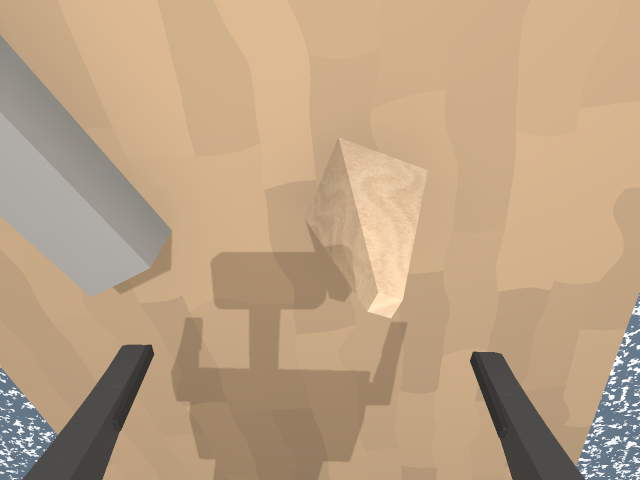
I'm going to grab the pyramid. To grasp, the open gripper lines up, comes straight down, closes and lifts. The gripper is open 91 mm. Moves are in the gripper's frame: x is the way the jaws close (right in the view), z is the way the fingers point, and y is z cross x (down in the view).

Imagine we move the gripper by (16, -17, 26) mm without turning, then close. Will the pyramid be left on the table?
No

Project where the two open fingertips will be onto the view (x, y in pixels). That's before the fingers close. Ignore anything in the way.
(223, 250) and (509, 257)

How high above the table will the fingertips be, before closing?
44 mm

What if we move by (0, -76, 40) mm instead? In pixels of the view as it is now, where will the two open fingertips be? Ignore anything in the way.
(149, 36) and (489, 46)

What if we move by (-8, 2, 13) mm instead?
(141, 320) and (431, 327)

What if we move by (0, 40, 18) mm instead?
(190, 385) and (432, 389)
